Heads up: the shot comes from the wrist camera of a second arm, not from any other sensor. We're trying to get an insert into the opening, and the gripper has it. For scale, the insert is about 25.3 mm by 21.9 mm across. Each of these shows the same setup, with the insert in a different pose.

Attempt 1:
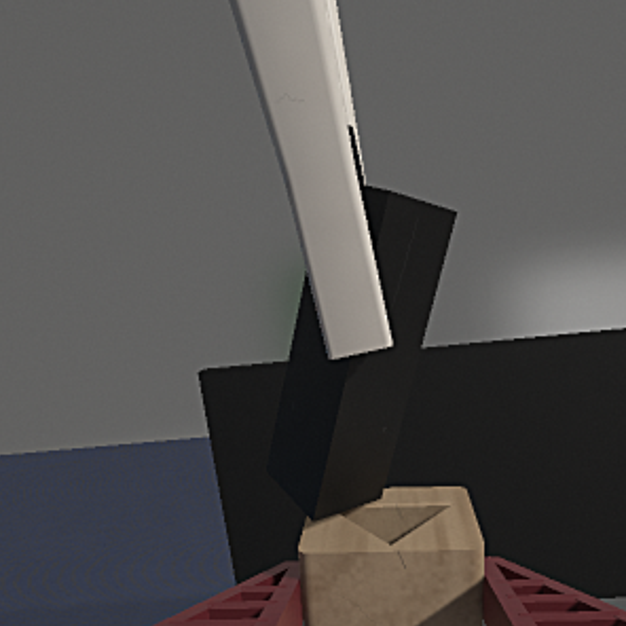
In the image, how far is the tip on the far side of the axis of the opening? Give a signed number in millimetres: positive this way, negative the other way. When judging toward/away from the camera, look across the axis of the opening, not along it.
+4

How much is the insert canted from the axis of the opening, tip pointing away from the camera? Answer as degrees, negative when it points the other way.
+2.7

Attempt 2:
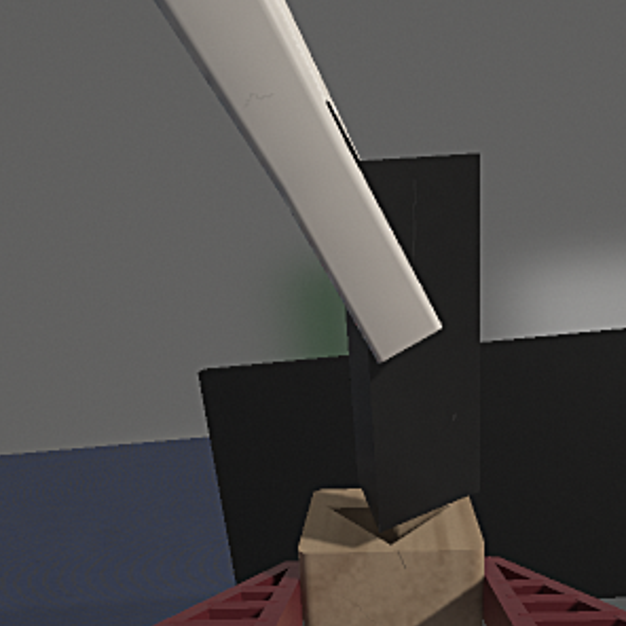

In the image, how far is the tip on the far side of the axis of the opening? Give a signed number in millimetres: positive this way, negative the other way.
-7

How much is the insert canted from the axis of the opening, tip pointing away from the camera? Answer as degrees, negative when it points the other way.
+5.3

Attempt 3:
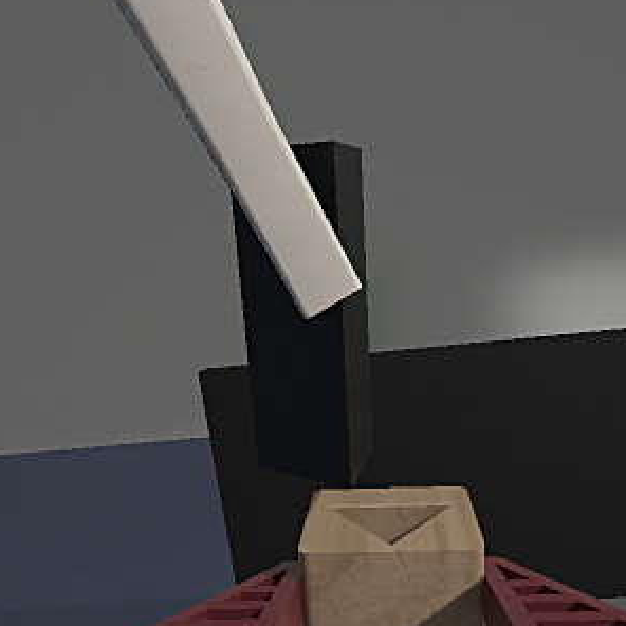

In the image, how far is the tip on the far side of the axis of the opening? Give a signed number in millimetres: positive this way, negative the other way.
+5

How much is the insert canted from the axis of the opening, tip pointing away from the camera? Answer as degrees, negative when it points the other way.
+2.9

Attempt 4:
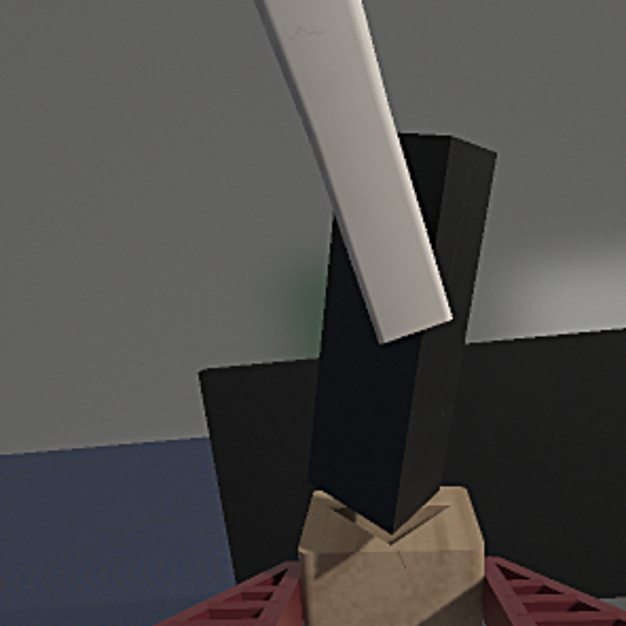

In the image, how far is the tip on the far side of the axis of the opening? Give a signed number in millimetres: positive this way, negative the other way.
-15

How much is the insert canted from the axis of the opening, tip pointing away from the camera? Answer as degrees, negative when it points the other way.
+3.5

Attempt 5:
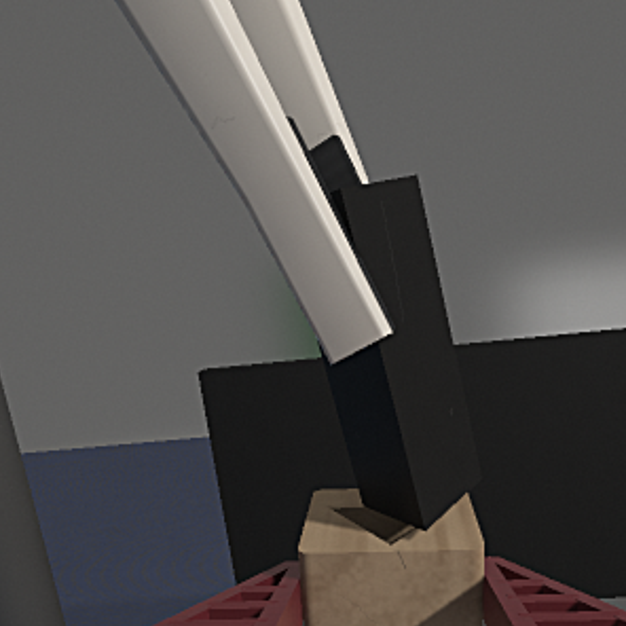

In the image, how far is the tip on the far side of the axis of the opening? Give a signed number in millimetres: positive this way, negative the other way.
-1

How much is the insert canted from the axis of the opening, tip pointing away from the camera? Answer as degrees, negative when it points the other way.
+1.2

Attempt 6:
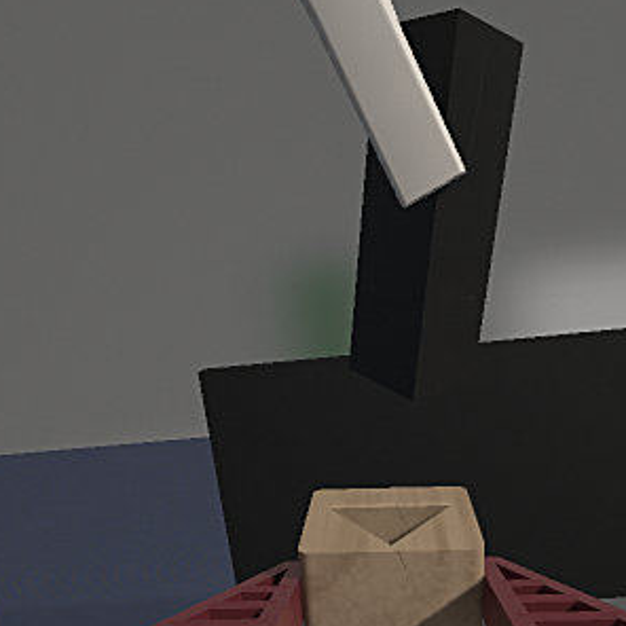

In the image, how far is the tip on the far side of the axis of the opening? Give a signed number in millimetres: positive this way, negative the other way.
+3

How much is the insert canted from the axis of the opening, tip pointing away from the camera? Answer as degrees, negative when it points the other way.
+3.3

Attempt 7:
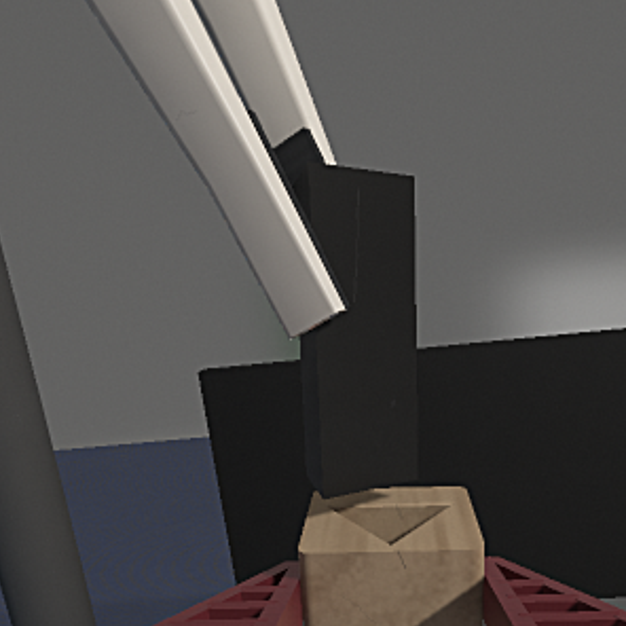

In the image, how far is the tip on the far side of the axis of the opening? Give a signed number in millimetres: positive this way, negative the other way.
+6

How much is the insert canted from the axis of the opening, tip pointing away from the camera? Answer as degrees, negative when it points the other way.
-5.1

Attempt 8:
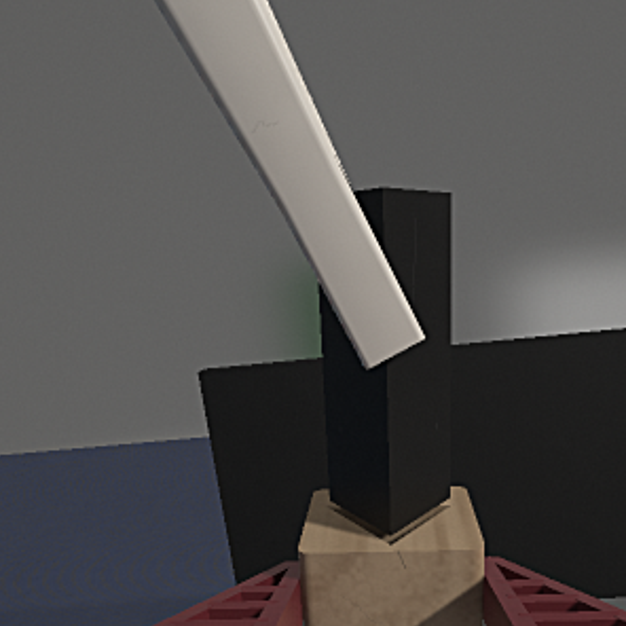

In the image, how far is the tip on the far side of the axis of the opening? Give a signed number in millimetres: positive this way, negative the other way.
0

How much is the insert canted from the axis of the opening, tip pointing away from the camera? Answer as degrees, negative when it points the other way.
0.0
